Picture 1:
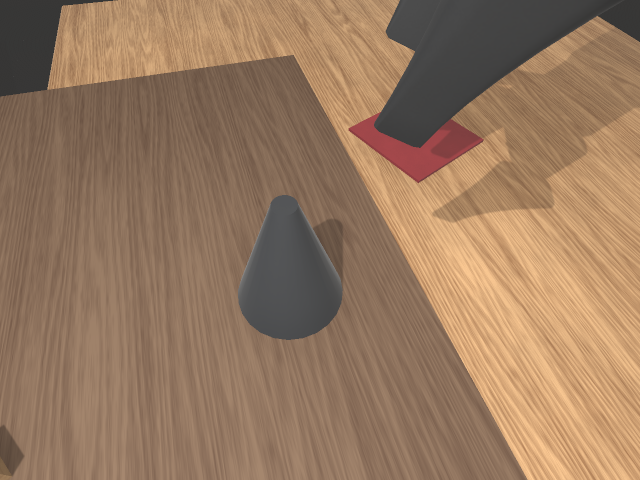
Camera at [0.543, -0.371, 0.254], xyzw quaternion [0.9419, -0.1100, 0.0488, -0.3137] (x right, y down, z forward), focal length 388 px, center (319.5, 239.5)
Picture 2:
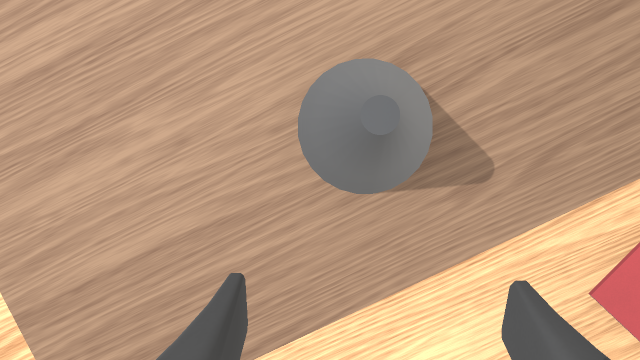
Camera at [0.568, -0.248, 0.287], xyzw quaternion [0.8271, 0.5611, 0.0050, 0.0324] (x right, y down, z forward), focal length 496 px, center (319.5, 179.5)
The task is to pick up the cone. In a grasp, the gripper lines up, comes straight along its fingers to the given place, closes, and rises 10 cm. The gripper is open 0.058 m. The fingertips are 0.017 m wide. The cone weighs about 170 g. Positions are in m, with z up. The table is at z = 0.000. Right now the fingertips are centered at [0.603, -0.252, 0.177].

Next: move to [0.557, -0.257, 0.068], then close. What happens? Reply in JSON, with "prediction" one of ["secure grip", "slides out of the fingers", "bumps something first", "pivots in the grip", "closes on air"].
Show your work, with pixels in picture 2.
Open fingertips: [241, 134] and [372, 137]
Their height above the table: 0.068 m
Way in: a finger hits the cone at [380, 135].
Answer: {"prediction": "bumps something first"}

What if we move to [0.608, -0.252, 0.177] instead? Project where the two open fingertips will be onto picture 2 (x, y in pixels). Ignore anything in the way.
[255, 322] and [513, 329]
